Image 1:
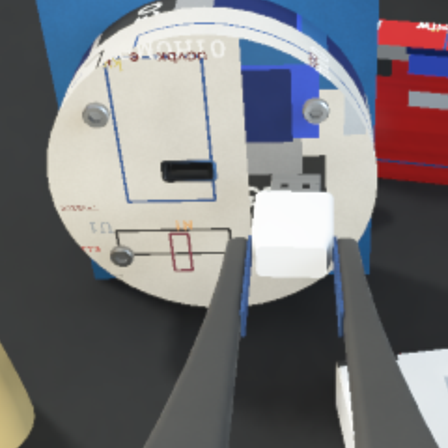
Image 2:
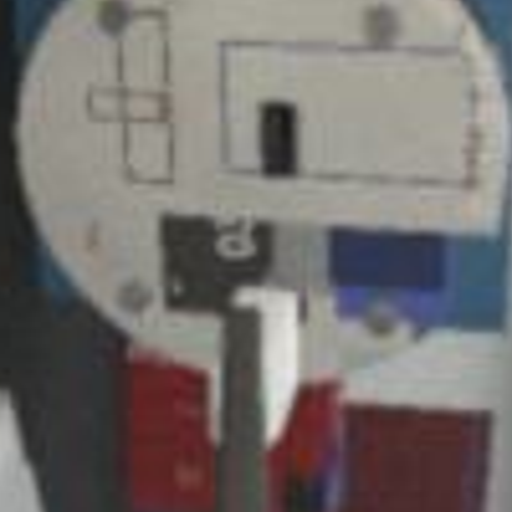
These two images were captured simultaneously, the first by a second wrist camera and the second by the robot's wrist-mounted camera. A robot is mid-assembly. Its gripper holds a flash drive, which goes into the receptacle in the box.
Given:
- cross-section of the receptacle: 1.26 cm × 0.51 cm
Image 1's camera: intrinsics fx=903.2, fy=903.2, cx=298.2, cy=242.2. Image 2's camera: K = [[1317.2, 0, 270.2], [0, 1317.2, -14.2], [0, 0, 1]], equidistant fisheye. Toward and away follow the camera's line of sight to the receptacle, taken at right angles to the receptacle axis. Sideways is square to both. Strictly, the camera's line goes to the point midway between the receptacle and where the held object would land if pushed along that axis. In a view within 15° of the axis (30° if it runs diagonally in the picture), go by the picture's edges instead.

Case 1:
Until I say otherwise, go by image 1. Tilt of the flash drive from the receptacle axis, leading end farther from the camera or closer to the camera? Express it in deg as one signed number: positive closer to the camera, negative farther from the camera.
-2
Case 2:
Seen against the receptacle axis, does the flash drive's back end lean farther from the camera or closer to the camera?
closer
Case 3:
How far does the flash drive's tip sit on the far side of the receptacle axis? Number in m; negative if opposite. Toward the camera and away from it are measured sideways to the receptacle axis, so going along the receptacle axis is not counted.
-0.004
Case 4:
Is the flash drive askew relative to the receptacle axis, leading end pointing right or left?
right
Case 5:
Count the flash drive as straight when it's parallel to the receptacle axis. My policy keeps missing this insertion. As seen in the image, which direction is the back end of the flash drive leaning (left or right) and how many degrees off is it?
Left, 2 degrees
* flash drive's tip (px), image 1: (295, 181)
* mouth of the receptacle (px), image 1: (188, 171)
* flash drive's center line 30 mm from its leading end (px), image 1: (291, 253)
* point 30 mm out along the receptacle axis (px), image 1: (176, 243)
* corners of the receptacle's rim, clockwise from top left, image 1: (163, 163), (212, 162), (214, 178), (165, 179)
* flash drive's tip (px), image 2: (279, 303)
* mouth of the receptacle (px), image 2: (279, 140)
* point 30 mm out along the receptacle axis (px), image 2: (236, 218)
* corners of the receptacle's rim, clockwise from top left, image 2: (263, 104), (293, 106), (295, 175), (265, 174)
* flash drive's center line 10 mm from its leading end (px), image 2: (269, 331)
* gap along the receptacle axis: 0.007 m
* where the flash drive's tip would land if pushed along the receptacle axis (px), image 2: (287, 284)
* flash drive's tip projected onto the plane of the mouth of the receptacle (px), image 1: (295, 166)
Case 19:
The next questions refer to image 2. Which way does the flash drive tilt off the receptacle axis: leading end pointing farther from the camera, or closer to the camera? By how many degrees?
farther, 2 degrees
